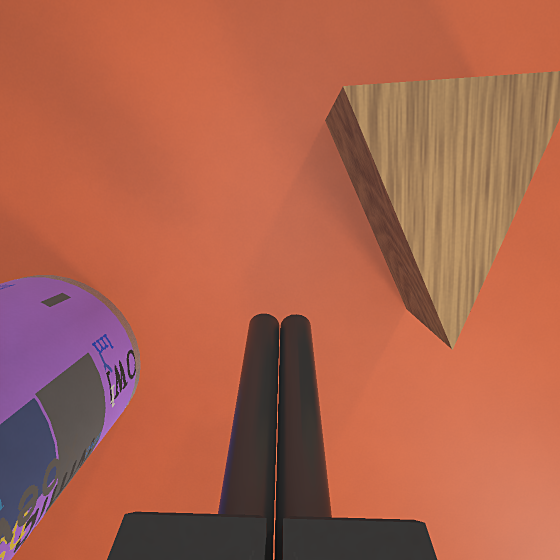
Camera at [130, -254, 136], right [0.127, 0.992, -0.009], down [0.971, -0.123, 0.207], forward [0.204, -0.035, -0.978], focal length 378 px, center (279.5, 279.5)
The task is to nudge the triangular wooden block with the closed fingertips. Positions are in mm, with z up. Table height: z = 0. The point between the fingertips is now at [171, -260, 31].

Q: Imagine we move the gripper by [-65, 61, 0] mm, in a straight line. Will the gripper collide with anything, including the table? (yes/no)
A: yes
